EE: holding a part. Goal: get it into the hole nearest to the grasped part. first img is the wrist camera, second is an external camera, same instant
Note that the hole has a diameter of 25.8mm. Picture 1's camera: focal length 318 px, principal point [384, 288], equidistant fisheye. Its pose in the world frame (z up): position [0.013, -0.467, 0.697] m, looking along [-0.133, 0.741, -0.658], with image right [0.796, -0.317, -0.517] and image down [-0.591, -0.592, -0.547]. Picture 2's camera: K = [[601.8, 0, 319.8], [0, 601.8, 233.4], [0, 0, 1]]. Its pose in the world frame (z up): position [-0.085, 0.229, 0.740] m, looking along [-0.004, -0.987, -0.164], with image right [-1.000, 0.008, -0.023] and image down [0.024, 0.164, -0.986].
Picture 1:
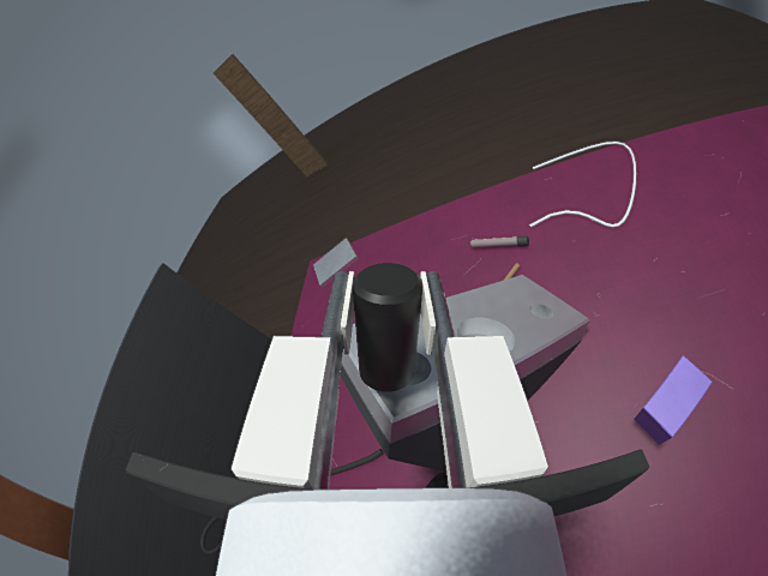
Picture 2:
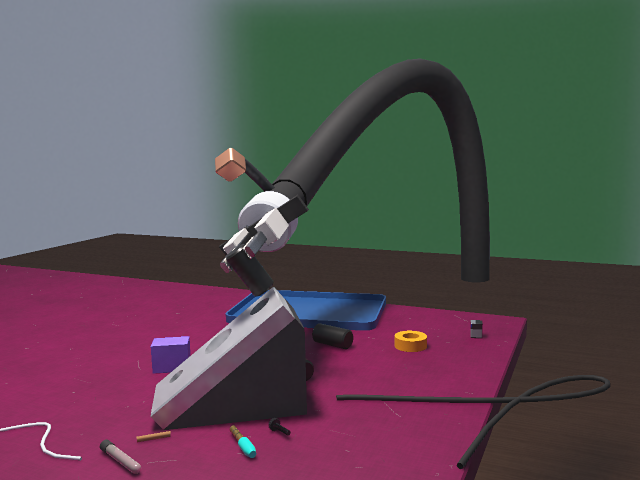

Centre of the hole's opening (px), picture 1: [406, 366]
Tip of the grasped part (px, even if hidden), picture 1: [386, 372]
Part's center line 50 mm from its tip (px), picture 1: [387, 283]
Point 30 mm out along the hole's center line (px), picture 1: [411, 320]
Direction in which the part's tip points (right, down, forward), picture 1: [0.00, 0.82, 0.57]
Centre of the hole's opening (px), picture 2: [259, 306]
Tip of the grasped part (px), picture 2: [264, 289]
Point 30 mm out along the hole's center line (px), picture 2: [240, 285]
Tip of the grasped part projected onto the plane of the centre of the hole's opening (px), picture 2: [269, 295]
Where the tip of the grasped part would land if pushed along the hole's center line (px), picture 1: [386, 384]
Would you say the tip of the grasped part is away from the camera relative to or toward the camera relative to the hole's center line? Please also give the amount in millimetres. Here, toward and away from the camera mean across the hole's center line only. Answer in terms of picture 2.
Away, 5 mm
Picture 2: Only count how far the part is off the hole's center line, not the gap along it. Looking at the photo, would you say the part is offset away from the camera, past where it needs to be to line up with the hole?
Yes
